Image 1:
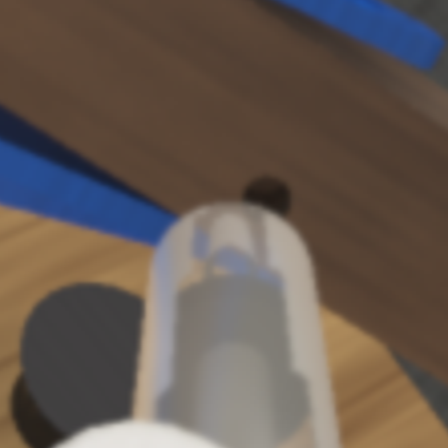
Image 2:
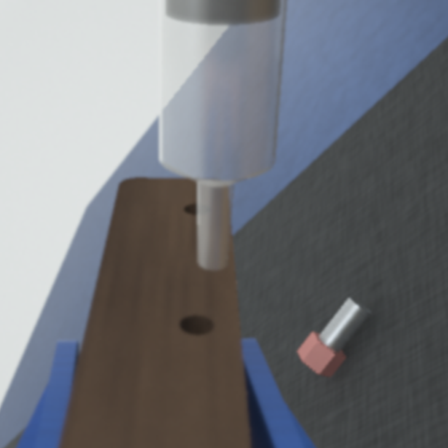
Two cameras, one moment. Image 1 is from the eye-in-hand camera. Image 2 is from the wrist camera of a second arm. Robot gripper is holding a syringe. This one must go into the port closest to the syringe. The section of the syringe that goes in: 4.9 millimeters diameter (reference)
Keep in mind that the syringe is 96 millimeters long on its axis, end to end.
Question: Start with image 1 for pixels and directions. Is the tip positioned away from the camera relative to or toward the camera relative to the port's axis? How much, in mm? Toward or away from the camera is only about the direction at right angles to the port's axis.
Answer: toward, 0.5 mm
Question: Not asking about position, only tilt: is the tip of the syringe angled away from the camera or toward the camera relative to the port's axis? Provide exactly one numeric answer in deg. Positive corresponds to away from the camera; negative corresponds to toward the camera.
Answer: 0.0
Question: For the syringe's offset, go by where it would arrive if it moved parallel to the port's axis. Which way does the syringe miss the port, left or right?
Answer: left
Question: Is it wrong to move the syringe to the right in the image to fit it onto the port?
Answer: No
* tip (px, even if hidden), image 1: (230, 232)
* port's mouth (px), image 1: (266, 200)
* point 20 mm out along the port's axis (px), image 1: (272, 256)
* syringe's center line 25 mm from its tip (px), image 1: (231, 314)
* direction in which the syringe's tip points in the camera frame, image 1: [0.01, -0.27, 0.96]
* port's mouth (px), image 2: (196, 325)
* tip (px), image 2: (212, 262)
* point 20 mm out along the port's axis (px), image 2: (199, 206)
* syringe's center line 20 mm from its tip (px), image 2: (218, 126)
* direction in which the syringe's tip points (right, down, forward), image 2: [0.02, 0.89, 0.45]
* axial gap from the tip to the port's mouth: 12.9 mm
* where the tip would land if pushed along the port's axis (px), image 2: (210, 338)
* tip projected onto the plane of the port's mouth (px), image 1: (229, 198)
